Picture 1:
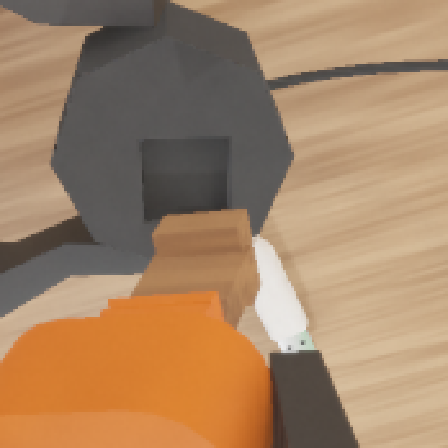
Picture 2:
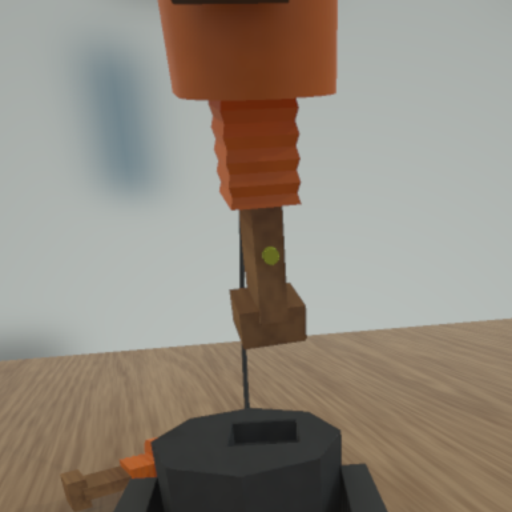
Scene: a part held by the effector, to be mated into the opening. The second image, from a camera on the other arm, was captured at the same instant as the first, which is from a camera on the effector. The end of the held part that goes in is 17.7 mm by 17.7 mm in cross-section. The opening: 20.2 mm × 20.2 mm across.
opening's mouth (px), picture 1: [185, 180]
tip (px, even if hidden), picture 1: [214, 248]
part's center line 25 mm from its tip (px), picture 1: [184, 308]
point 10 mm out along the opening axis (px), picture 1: [187, 198]
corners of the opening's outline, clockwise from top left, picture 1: [139, 140], [228, 137], [229, 218], [144, 221]
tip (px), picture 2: [268, 332]
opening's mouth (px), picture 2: [263, 431]
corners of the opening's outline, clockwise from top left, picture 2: [232, 422], [295, 418], [299, 441], [227, 446]
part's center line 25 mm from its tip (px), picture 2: [261, 238]
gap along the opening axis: 28 mm
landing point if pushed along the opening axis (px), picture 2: [275, 425]
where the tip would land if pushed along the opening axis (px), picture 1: [207, 194]

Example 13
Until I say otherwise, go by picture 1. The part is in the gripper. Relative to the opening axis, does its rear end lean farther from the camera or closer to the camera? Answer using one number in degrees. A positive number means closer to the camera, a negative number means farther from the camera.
1

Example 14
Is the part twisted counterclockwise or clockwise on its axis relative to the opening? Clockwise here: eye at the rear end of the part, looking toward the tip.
counterclockwise

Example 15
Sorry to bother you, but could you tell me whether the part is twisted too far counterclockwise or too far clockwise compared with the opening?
Counterclockwise

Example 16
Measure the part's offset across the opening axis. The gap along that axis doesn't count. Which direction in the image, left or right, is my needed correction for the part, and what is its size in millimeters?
Left, 5 mm

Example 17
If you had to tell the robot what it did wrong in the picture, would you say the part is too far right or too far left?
I'd say it's too far right.

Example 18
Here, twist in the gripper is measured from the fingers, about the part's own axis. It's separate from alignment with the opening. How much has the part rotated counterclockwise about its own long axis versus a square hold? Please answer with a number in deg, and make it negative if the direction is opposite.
11

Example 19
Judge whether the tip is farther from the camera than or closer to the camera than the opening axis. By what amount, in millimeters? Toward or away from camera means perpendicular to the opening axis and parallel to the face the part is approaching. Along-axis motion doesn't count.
4 mm farther

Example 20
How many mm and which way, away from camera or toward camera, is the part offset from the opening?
4 mm away from the camera.

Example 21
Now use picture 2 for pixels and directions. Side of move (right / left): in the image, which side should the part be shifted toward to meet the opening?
Left

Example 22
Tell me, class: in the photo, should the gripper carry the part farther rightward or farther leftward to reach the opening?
It should carry it farther leftward.
